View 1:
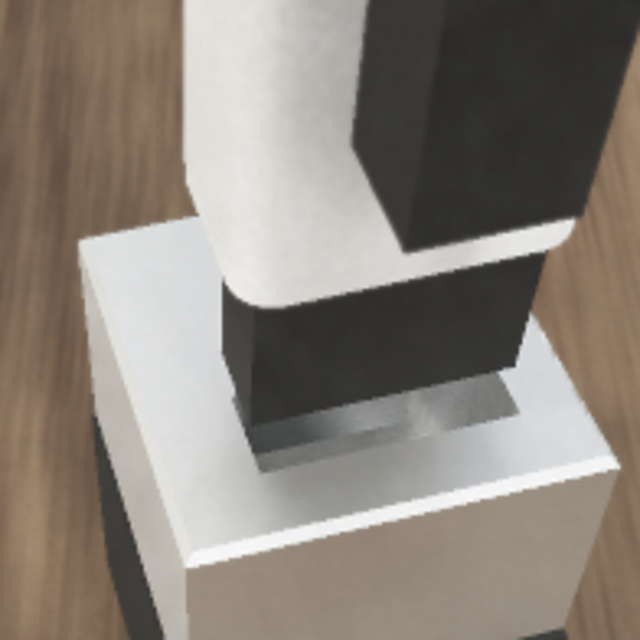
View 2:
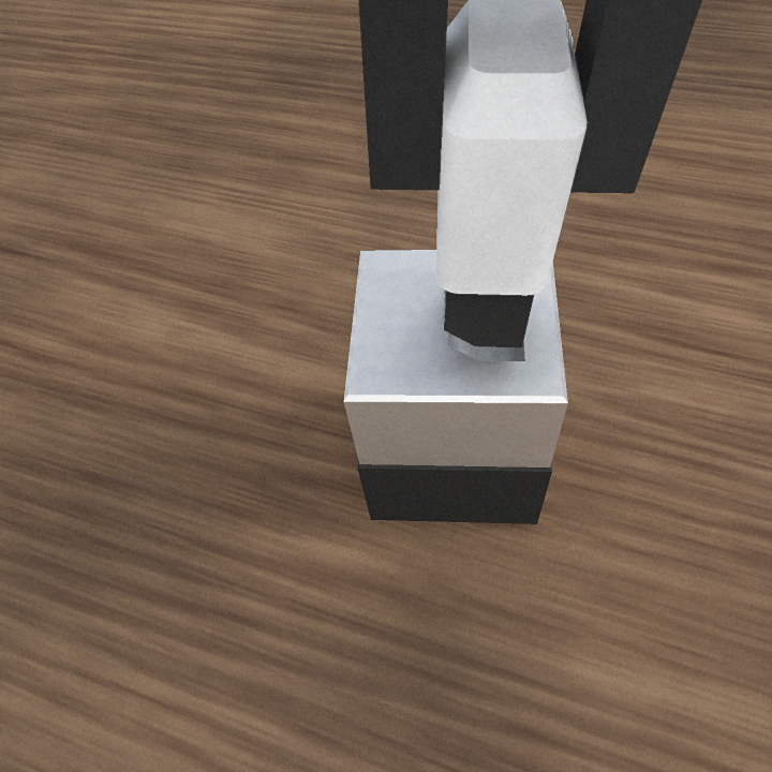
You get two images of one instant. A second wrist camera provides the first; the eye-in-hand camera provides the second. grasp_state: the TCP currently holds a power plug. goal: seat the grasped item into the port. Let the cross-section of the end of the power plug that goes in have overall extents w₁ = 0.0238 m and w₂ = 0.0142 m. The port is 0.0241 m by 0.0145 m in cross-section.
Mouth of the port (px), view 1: (364, 384)
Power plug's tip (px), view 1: (355, 337)
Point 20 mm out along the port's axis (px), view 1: (385, 214)
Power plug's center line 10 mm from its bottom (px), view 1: (367, 256)
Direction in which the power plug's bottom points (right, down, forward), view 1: [0.03, 0.55, 0.83]
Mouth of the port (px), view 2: (485, 312)
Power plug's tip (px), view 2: (481, 297)
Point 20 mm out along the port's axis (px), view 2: (490, 238)
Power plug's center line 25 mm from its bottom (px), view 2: (495, 195)
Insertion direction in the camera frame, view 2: [0.08, 0.55, 0.83]
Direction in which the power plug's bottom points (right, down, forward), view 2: [0.03, 0.55, 0.83]
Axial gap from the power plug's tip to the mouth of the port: 5.4 mm
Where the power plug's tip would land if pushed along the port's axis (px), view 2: (480, 315)
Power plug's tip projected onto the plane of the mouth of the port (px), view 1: (351, 378)
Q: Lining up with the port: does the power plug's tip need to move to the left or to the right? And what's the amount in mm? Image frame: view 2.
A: 0.9 mm right
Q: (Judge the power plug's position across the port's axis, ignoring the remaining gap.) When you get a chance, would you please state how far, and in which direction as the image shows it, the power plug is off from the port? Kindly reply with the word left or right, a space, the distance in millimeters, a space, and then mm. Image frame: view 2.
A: left 0.9 mm
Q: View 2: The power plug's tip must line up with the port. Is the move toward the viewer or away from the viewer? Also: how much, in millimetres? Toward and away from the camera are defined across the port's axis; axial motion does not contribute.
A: 1.0 mm away
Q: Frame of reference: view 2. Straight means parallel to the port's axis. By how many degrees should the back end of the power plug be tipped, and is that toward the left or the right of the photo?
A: 3°, toward the left.
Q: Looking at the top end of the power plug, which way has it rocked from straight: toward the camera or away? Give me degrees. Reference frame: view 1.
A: Toward the camera, 3°
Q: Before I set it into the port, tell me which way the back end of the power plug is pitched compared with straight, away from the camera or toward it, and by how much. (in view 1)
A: Toward the camera by 3°
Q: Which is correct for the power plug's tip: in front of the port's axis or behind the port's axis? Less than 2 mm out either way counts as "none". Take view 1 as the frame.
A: none
